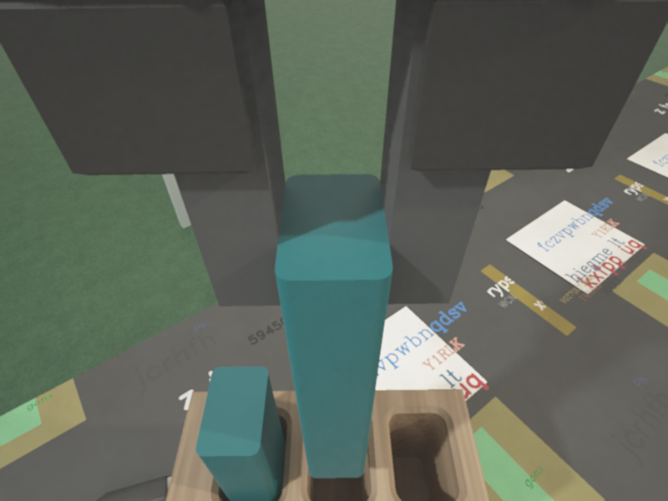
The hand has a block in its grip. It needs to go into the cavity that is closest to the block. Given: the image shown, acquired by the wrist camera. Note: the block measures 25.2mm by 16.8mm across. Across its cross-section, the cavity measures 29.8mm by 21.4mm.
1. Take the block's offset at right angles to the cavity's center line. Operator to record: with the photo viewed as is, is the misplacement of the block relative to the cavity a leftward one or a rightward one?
Leftward
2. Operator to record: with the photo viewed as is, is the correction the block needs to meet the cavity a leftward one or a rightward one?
Rightward
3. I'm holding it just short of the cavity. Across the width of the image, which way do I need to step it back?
To the right.
